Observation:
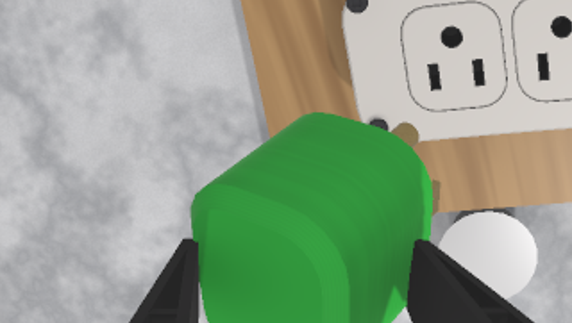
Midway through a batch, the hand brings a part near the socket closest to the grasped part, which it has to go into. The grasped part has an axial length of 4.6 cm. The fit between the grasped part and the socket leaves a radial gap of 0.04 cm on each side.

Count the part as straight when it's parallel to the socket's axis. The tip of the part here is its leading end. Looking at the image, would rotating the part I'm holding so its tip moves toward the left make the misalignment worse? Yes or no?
No
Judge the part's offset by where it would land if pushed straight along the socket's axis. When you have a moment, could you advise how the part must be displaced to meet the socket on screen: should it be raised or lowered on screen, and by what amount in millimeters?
Raised, 2.2 mm
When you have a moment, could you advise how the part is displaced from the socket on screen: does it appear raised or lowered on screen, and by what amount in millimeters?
Lowered, 2.2 mm
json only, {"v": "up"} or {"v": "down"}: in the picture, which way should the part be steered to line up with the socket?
{"v": "up"}
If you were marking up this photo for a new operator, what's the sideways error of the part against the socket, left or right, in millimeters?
Left, 10.5 mm
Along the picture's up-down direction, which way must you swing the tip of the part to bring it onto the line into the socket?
Downward
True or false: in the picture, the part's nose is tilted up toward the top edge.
True
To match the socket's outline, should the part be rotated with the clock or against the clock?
against
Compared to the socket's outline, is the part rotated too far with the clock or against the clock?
with
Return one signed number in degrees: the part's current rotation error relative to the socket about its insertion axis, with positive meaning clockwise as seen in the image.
12
